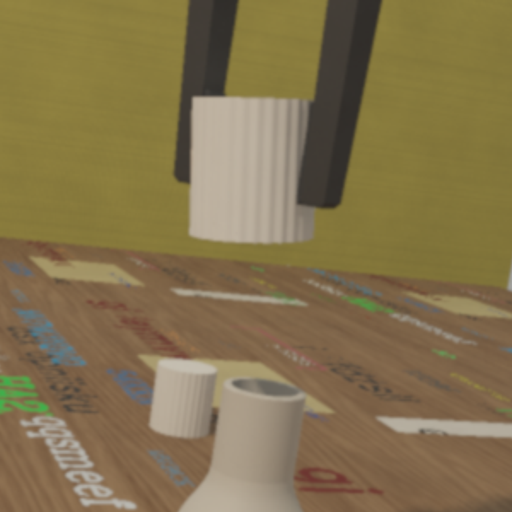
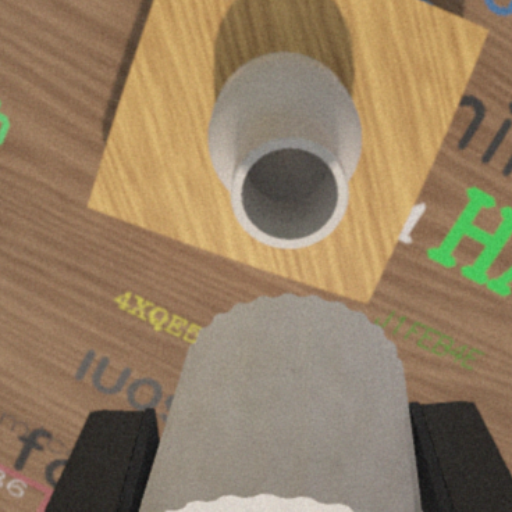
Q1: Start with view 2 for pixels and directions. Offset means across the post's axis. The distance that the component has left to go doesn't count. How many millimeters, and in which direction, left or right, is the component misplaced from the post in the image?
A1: 1 mm, left
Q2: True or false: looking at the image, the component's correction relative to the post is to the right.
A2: True
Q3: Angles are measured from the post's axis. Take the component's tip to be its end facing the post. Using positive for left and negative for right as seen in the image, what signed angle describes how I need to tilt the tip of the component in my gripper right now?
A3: 5°
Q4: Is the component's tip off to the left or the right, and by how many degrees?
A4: The right, 5°
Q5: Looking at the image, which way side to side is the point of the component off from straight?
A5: Right
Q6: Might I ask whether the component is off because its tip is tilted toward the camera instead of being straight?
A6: Yes
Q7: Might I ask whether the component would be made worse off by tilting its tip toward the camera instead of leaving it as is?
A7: Yes
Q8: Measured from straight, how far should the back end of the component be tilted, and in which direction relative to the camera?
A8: 5°, toward the camera
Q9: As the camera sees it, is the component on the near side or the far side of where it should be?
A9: the far side
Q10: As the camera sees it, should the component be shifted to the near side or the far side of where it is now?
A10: the near side
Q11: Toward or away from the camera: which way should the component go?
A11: Toward the camera
